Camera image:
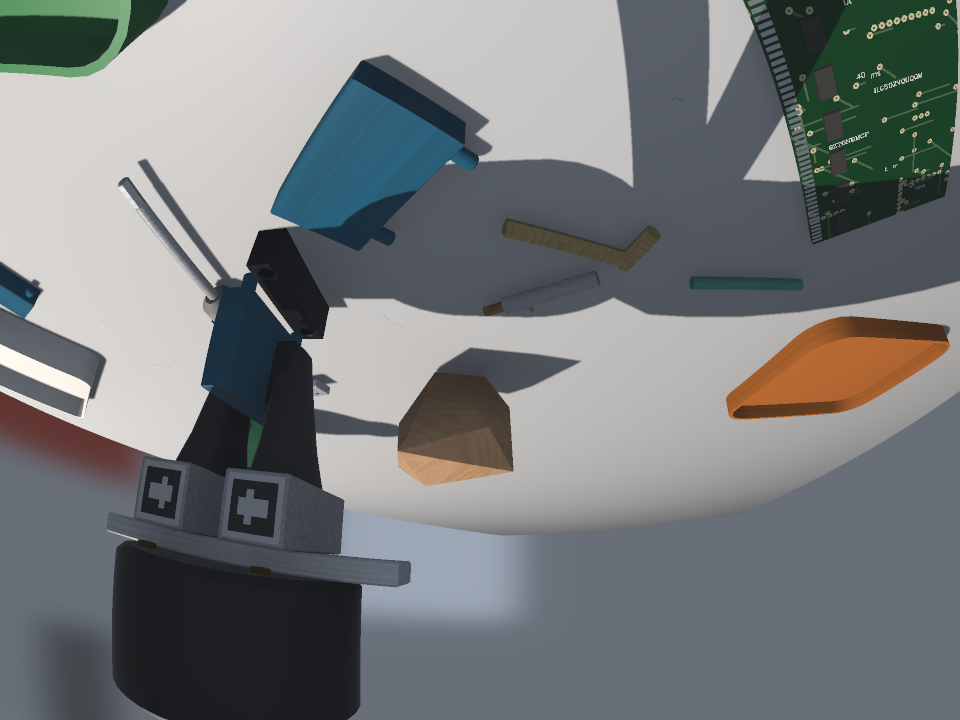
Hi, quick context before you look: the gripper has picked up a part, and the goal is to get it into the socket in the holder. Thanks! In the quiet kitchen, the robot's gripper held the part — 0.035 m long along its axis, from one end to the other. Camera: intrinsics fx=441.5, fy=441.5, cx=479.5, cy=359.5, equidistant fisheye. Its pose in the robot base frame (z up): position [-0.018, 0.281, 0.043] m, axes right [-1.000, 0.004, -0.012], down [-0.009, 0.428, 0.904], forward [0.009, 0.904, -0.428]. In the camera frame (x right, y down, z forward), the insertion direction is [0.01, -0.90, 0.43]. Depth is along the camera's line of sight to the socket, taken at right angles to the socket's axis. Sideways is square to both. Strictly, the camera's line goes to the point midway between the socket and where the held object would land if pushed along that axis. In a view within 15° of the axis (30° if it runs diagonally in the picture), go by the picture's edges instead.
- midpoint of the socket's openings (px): (288, 306)
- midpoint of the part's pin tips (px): (276, 307)
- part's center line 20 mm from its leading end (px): (265, 366)
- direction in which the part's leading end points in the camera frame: [-0.04, -0.91, 0.40]
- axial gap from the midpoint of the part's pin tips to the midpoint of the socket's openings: 5 mm
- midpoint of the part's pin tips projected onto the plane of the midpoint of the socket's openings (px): (279, 294)
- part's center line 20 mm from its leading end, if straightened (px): (261, 365)
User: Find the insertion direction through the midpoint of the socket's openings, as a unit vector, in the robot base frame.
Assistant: [0.00, 0.00, -1.00]
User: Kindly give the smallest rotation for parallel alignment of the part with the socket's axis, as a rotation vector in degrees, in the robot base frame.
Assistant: [2, 3, 0]
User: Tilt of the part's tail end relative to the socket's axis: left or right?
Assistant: right
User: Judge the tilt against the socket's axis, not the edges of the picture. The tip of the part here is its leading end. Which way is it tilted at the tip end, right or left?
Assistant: left
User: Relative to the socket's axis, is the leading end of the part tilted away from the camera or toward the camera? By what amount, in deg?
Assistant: 0°
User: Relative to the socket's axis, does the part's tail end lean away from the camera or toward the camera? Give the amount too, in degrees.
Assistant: 0°
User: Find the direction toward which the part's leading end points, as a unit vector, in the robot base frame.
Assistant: [0.05, -0.03, -1.00]
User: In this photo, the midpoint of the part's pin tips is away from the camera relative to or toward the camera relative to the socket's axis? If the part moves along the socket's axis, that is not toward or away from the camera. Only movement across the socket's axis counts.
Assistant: toward
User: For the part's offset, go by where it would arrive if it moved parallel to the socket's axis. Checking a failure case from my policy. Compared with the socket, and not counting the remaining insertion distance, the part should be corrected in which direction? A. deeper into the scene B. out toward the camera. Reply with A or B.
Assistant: A
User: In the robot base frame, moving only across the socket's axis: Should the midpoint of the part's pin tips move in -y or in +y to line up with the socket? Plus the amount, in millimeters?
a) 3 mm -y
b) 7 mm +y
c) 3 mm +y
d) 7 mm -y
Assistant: b
